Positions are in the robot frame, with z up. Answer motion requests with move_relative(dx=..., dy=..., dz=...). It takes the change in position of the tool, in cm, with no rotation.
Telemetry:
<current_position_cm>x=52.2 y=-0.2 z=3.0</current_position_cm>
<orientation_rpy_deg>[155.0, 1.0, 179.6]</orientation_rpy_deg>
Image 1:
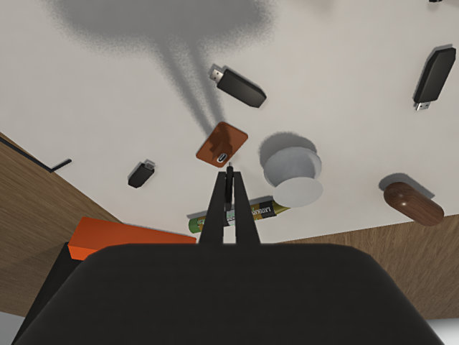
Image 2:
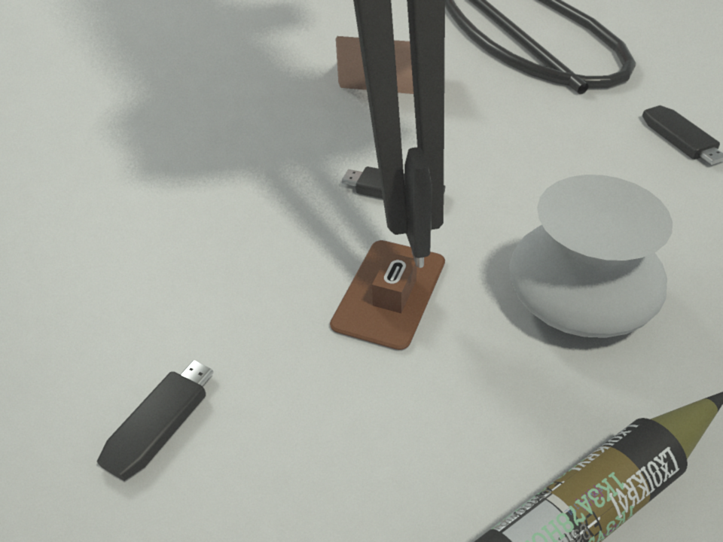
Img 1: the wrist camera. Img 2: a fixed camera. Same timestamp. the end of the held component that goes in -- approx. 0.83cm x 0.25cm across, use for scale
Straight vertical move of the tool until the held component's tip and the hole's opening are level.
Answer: move_relative(dx=0.0, dy=0.0, dz=-0.6)
